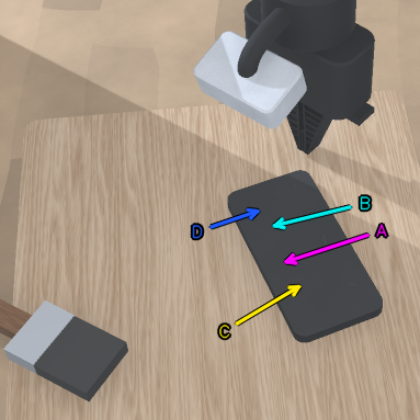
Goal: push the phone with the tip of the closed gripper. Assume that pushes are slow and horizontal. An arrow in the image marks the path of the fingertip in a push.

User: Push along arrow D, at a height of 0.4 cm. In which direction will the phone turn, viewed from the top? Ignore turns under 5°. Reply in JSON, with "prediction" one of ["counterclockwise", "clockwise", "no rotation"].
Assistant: {"prediction": "clockwise"}
